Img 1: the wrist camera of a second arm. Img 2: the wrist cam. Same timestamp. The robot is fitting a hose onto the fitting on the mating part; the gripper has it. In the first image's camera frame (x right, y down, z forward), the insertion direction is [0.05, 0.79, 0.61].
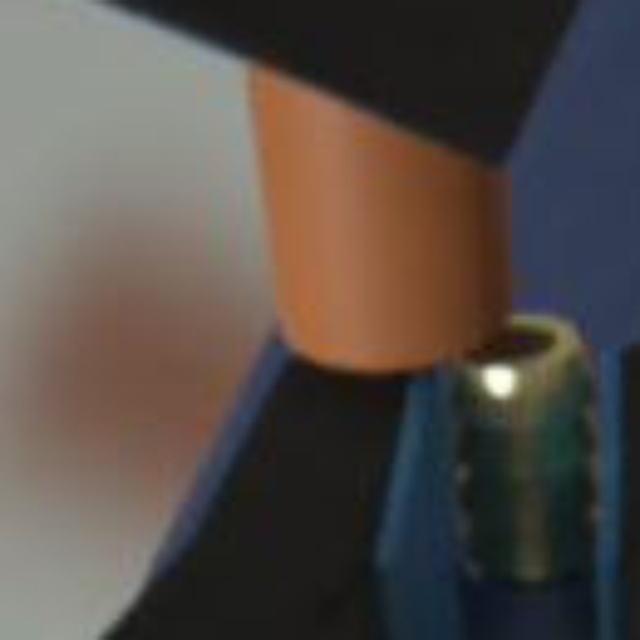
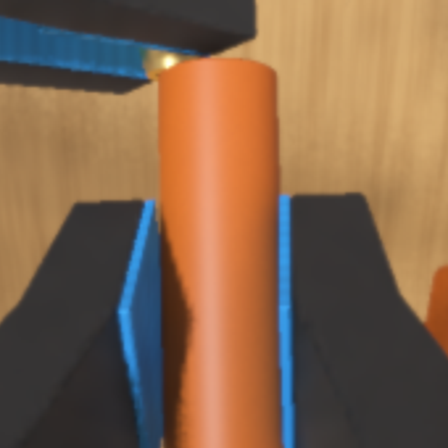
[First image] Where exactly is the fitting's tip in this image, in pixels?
x=518, y=341
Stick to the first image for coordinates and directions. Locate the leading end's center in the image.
x=398, y=315
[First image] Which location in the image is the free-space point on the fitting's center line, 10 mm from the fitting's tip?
x=506, y=188
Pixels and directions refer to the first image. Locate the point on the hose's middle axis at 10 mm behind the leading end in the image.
x=381, y=161
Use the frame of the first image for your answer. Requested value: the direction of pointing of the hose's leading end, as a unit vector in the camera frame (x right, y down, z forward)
[0.05, 0.79, 0.61]
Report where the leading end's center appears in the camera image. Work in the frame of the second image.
x=217, y=74
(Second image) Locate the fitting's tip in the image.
x=175, y=75
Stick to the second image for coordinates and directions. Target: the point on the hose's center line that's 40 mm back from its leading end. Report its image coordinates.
x=224, y=415
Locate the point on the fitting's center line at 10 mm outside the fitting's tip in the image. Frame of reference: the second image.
x=176, y=153
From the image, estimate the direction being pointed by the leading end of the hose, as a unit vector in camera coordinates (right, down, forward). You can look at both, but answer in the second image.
[-0.02, -1.00, 0.03]
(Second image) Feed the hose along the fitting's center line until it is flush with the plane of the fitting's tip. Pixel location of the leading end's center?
x=217, y=62
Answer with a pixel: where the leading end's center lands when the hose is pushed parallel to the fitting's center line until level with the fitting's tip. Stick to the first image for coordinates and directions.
x=400, y=337
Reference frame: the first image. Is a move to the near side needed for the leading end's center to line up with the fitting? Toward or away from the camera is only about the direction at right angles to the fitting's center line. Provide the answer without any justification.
Yes
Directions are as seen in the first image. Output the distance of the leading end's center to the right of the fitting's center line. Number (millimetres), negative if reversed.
-7
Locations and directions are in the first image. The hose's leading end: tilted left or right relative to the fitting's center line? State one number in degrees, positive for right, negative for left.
0
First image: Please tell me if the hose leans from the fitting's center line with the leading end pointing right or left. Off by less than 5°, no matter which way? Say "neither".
neither
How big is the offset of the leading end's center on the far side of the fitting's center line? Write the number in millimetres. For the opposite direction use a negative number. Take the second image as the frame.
-5
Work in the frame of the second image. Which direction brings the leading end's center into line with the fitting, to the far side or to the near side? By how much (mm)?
Far side, 5 mm
